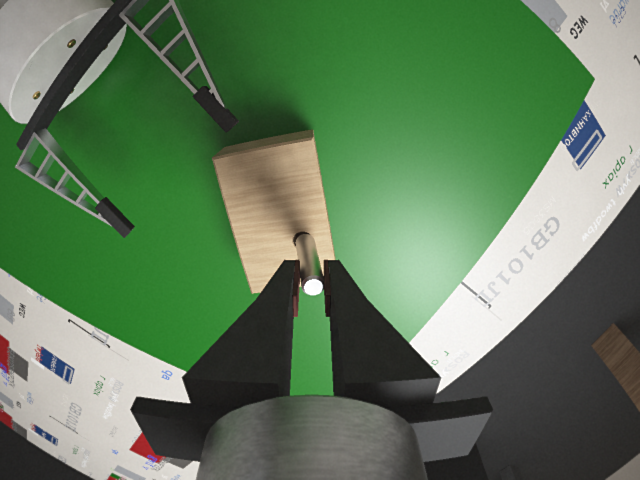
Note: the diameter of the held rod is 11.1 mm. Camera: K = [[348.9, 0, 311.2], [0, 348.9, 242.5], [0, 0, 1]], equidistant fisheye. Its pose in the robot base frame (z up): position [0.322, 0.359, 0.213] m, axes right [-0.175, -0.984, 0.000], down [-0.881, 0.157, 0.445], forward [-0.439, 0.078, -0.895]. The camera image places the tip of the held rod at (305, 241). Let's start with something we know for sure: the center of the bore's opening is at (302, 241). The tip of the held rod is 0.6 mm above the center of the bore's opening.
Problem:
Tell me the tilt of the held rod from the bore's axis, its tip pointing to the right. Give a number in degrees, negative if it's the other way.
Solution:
-6
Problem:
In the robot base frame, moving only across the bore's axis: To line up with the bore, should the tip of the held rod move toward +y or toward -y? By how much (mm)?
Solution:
1.3 mm +y
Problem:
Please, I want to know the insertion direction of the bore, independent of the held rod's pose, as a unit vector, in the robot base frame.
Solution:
[0.00, 0.00, -1.00]
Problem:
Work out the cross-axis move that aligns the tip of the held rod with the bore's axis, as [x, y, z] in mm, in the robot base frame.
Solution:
[0.2, 1.3, 0.0]
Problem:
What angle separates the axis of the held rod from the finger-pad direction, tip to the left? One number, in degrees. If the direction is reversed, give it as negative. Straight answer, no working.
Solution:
6
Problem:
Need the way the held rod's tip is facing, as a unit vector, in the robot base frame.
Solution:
[0.02, 0.10, -1.00]
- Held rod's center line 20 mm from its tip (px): (308, 258)
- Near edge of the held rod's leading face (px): (305, 235)
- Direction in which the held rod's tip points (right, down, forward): [-0.10, -0.44, 0.89]
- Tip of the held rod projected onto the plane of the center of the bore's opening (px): (305, 241)
